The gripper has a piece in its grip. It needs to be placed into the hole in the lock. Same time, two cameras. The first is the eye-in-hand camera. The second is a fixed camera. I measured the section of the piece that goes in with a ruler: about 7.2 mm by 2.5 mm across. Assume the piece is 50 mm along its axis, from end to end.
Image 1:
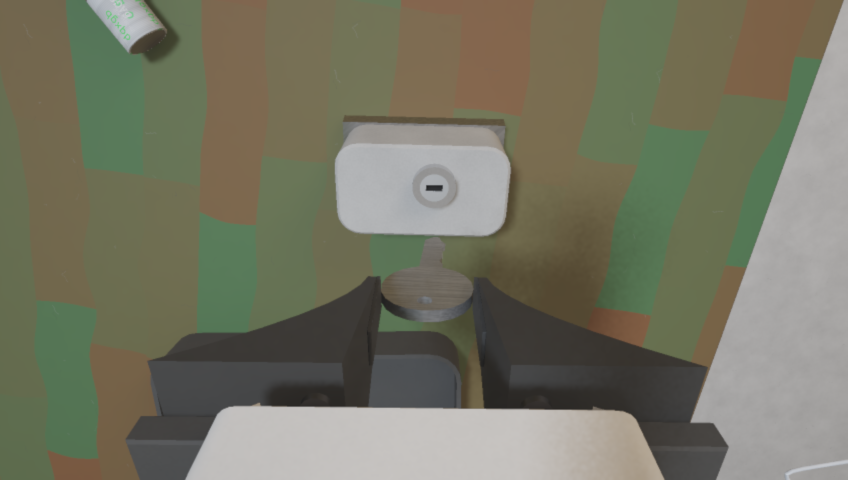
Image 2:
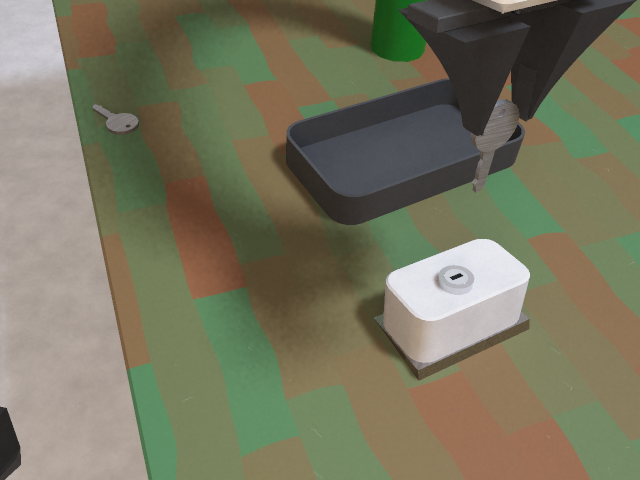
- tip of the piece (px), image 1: (436, 240)
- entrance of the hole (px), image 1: (434, 188)
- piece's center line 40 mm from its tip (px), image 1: (426, 297)
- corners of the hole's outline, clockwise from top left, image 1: (425, 184), (442, 185), (442, 191), (425, 191)
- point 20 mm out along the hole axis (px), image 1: (434, 205)
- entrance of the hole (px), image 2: (456, 276)
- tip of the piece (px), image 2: (475, 191)
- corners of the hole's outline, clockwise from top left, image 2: (449, 277), (460, 272), (463, 276), (452, 280)
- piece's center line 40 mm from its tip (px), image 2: (497, 120)
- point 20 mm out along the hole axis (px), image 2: (460, 249)
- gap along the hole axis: 0.0612 m
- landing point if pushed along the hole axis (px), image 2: (460, 281)
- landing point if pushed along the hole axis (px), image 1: (434, 179)
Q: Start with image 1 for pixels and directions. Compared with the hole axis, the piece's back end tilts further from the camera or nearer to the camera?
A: nearer
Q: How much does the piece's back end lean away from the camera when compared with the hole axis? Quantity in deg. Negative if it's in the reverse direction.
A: -4
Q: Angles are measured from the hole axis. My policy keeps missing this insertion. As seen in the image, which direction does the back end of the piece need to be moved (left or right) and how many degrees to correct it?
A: Right, 5 degrees
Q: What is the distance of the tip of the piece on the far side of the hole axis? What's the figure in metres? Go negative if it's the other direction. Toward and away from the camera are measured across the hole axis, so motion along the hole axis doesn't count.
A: -0.0042
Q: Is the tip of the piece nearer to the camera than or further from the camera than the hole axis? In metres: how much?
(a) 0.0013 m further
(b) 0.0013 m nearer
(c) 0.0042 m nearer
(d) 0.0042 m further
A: c
